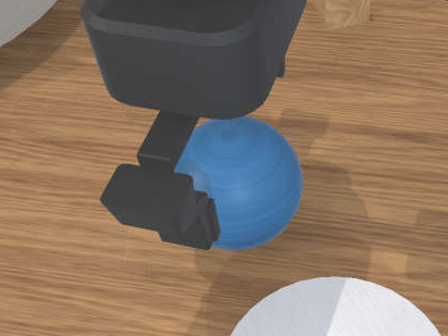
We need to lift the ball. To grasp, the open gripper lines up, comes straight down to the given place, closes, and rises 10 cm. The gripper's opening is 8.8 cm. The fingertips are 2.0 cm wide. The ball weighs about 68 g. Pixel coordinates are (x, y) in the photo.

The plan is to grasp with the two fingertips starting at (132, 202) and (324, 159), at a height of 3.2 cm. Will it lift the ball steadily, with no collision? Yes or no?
Yes
